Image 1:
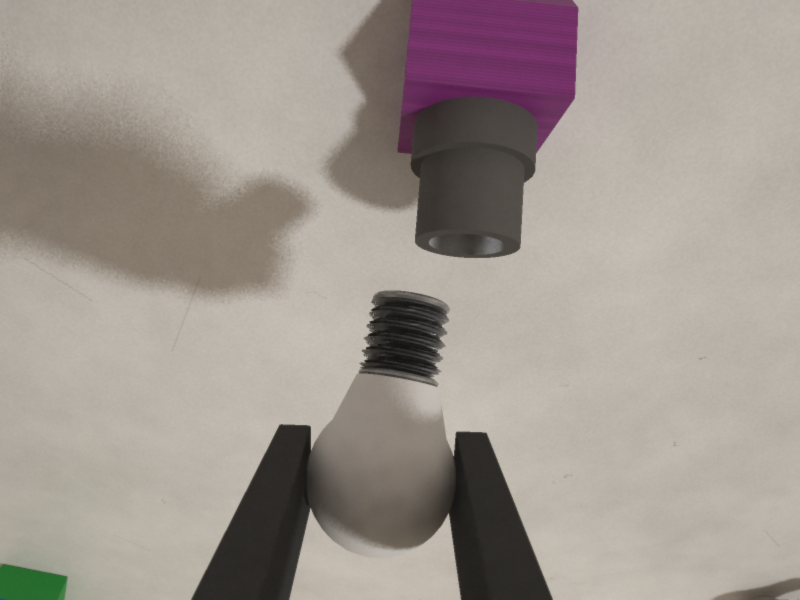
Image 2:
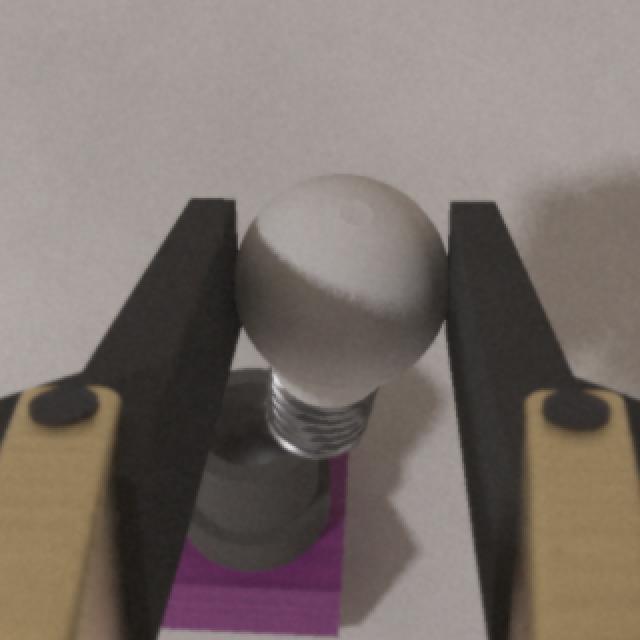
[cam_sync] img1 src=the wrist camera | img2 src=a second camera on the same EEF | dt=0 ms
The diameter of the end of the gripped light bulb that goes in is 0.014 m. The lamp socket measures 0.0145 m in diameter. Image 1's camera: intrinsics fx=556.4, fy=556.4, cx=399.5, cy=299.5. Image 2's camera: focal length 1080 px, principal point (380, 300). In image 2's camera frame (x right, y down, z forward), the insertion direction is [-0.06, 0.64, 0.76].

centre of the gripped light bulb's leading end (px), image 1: (411, 301)
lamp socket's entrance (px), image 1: (467, 245)
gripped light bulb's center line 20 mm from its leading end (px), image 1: (391, 418)
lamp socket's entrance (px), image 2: (250, 422)
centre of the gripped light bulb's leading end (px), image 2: (316, 414)
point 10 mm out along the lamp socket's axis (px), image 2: (247, 382)
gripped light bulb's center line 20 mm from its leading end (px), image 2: (333, 329)
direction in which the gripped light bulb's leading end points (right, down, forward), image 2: [-0.14, 0.58, 0.80]
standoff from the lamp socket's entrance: 12.7 mm
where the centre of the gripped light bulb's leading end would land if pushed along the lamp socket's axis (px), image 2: (315, 465)
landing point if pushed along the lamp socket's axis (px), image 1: (417, 230)
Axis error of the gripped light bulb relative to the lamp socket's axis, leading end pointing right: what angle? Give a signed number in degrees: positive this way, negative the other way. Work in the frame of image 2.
-5
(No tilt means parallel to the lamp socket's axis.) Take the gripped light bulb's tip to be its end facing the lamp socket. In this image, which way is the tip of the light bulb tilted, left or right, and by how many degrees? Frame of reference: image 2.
Left, 5 degrees
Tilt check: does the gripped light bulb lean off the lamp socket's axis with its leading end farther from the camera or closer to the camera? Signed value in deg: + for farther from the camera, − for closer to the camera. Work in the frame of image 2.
4
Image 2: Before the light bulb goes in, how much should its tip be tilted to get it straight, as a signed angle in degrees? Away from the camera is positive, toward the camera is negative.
-4°
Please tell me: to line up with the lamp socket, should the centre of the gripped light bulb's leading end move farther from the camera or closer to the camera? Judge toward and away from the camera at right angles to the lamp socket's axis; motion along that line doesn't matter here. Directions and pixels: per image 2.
farther
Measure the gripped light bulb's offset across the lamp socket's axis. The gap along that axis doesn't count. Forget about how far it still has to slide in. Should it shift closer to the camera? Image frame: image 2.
No
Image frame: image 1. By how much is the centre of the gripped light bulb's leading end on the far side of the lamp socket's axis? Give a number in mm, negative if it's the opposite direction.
-7.5
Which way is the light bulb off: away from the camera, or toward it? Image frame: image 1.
toward
